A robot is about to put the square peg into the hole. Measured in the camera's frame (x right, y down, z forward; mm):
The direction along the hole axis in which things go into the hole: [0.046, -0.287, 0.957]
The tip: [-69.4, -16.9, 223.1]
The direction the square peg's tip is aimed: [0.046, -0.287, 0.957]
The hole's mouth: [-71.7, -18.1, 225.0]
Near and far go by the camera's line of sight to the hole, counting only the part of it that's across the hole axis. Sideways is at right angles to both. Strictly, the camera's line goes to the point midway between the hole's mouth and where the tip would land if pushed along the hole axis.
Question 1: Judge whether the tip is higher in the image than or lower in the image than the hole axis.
lower

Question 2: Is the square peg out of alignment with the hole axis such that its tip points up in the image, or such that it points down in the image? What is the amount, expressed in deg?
0 deg

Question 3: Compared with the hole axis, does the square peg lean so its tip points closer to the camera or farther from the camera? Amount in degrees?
0 deg

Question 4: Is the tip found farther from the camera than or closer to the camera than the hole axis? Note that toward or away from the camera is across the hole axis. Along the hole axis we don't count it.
closer
